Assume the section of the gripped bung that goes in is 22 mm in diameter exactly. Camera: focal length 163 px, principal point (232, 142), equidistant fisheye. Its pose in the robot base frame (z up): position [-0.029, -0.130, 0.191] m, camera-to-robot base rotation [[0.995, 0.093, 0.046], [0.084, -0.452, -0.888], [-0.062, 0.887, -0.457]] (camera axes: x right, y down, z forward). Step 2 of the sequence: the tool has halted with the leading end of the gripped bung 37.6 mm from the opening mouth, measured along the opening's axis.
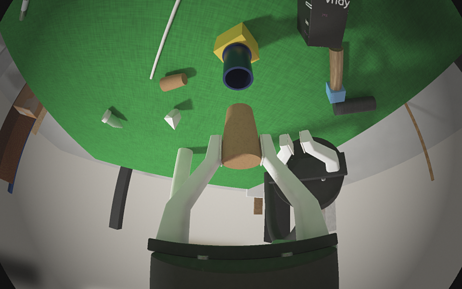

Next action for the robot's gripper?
It's lined up and straight, so guide it straight in.
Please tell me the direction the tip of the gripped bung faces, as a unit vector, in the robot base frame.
[-0.06, -0.05, -1.00]
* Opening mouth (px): (238, 79)
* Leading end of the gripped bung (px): (239, 111)
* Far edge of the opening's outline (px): (238, 88)
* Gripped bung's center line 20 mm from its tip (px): (240, 135)
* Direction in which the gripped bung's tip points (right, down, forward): [0.00, -0.87, 0.50]
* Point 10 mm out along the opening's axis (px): (238, 86)
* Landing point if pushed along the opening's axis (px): (238, 79)
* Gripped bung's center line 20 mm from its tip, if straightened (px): (240, 135)
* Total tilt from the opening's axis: 0°
